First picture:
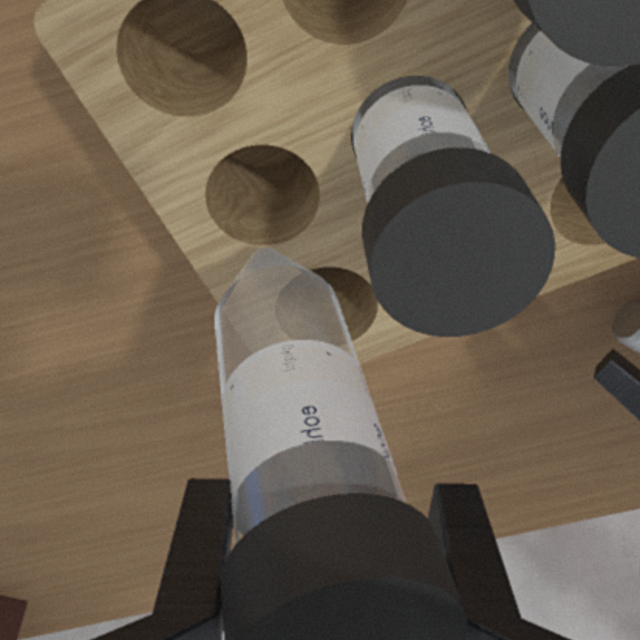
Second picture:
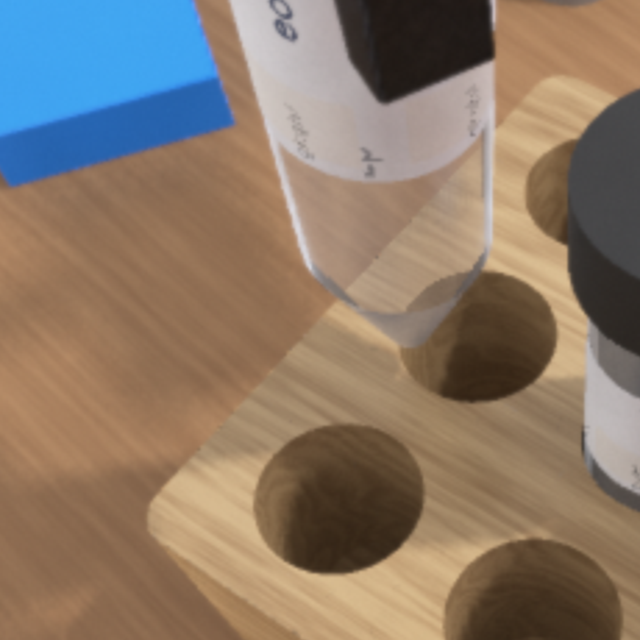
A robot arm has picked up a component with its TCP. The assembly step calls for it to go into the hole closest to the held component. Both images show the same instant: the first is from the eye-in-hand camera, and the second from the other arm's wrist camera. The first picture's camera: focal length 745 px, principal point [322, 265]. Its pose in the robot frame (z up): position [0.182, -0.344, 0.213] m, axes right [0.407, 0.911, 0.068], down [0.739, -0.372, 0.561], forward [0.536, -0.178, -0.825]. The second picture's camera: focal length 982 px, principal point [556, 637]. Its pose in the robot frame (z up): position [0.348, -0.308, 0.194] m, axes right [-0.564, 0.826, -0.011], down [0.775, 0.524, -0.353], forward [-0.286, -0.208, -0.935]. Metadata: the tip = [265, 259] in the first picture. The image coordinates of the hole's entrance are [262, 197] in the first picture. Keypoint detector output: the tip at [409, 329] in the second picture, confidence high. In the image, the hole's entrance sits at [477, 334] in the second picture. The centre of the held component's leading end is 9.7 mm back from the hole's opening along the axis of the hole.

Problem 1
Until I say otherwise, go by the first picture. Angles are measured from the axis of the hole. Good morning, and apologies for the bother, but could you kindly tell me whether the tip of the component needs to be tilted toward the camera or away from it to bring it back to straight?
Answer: Toward
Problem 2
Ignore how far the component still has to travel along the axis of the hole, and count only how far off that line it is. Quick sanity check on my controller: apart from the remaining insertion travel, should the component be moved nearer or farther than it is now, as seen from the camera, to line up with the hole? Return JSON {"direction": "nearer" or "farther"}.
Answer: {"direction": "nearer"}
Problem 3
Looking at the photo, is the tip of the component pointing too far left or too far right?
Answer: It's pointing too far left.
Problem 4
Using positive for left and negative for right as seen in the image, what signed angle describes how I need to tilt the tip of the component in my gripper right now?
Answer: -6°
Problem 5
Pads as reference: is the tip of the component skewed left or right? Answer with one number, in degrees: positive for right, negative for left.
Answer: -9
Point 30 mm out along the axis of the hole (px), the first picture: [263, 263]
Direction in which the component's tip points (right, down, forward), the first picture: [-0.18, -0.53, 0.83]
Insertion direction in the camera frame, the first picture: [-0.07, -0.56, 0.82]
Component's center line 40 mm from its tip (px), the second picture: [385, 152]
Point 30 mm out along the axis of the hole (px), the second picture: [460, 207]
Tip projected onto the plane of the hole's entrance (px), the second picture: [417, 364]
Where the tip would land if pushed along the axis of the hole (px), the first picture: [264, 238]
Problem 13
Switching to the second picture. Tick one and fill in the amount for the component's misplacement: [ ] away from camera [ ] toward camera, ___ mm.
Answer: Toward camera, 4.3 mm
